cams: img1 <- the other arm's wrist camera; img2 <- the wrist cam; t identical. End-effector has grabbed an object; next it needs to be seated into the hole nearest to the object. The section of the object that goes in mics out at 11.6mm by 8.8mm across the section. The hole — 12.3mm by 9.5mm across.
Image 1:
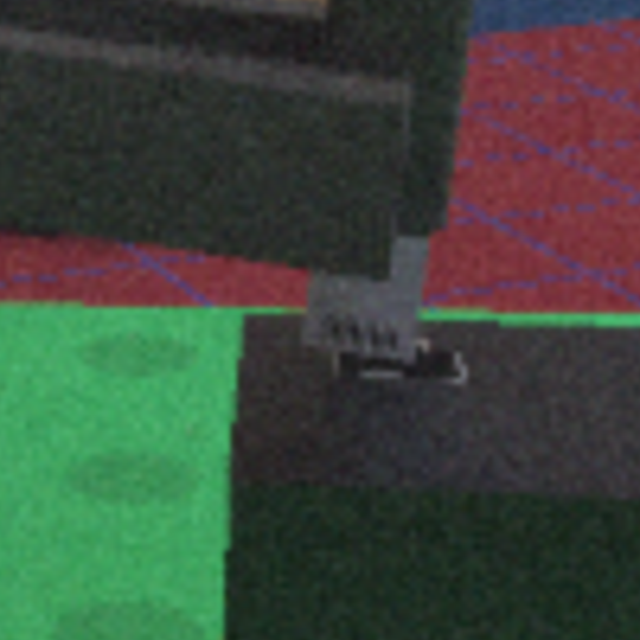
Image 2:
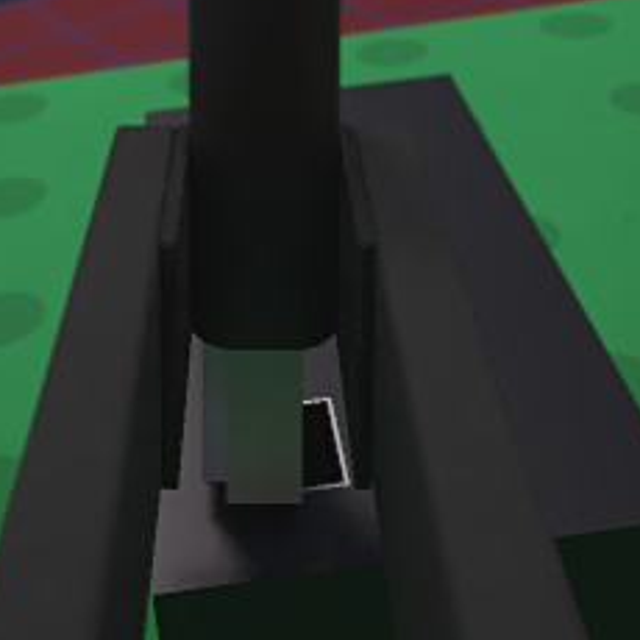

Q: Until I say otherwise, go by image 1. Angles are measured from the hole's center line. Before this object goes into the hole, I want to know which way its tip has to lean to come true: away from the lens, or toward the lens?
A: Toward the lens
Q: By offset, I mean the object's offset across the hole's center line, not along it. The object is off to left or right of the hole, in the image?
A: Left
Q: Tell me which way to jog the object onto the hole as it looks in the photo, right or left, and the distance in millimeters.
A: Right, 4 millimeters
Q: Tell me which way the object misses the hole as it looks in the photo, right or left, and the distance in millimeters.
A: Left, 4 millimeters
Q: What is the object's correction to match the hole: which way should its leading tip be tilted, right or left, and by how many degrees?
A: Right, 6 degrees
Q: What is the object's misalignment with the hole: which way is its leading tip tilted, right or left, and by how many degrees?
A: Left, 6 degrees
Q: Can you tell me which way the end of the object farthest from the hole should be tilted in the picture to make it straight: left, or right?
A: Left
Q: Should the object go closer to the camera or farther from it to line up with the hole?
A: Closer
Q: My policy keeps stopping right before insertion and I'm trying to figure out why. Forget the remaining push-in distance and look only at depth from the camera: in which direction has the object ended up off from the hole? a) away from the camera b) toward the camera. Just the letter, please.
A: a
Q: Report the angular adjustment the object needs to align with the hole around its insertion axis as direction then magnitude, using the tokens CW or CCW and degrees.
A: CCW 4
